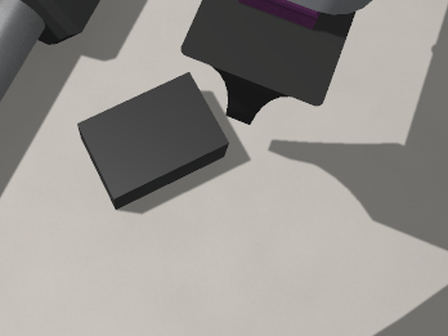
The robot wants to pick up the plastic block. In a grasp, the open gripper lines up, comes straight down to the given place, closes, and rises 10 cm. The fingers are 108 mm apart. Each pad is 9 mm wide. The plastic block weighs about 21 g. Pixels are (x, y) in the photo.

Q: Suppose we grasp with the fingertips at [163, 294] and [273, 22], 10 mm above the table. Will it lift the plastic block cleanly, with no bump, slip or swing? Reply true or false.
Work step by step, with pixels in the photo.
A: Way in: clear.
The fingers overlap it by 7 mm from their tips.
They meet a corner or a slope.
That's too steep for friction to hold.
Answer: false
